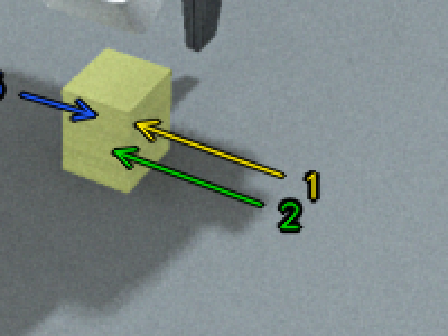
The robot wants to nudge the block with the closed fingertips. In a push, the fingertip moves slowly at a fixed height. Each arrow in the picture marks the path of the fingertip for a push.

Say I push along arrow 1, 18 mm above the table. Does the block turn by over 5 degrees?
No
